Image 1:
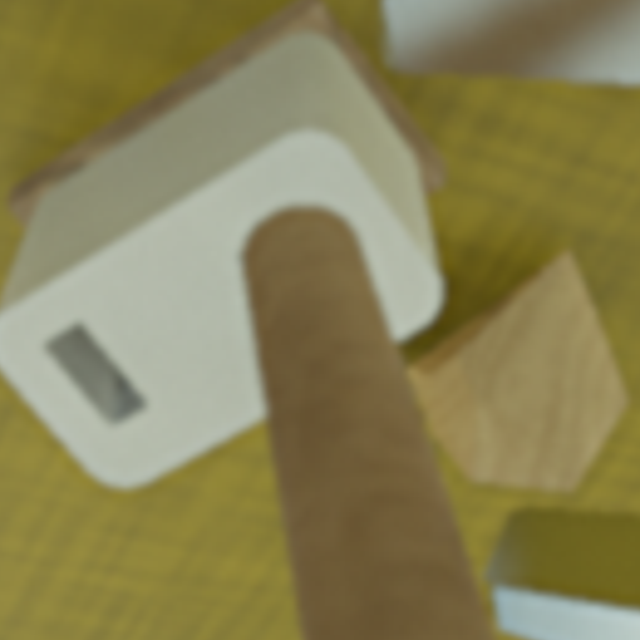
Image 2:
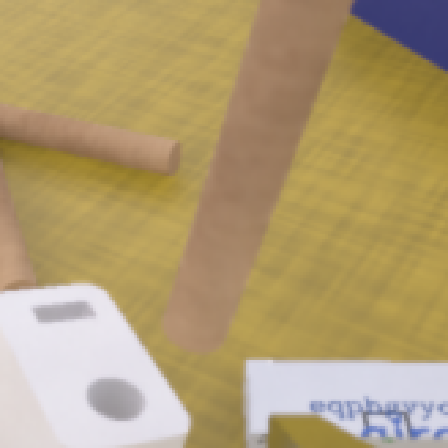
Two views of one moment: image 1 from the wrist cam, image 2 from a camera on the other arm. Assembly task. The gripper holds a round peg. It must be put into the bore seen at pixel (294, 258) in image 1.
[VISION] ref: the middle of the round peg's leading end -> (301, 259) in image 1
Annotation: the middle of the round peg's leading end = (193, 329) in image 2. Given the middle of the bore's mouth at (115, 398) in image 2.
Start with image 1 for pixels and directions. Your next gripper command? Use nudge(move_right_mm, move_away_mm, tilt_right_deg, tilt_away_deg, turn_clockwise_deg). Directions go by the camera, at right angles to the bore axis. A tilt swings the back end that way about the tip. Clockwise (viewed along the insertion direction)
nudge(-0.7, 9.5, -6, 0, 0)
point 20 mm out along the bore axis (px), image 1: (294, 357)
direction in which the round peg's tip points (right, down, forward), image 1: [-0.05, -0.30, 0.95]
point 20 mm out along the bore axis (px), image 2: (139, 310)
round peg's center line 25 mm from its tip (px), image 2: (235, 207)
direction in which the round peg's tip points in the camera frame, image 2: [-0.15, 0.72, 0.68]
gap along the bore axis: 19.5 mm
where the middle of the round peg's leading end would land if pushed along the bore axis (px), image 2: (166, 414)
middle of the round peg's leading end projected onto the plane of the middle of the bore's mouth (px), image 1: (300, 171)
